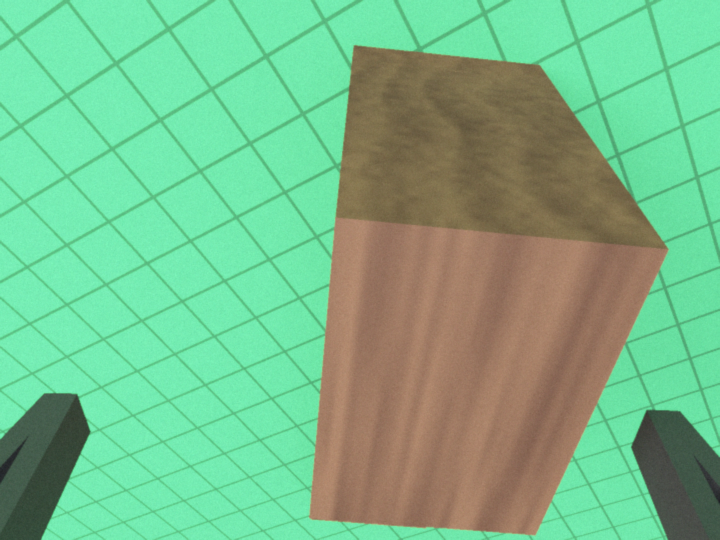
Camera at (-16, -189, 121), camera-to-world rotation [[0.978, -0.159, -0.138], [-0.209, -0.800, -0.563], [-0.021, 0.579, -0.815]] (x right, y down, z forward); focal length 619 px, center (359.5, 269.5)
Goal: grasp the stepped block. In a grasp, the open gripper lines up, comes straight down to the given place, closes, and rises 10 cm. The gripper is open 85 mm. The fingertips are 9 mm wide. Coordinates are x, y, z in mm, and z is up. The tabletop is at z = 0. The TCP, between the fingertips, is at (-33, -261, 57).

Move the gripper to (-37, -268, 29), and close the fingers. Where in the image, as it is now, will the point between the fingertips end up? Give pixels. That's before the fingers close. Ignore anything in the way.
(350, 340)

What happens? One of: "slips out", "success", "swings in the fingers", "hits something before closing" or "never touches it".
success

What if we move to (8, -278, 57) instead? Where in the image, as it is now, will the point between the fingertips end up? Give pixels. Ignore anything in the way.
(629, 463)

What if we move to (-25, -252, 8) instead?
(390, 207)
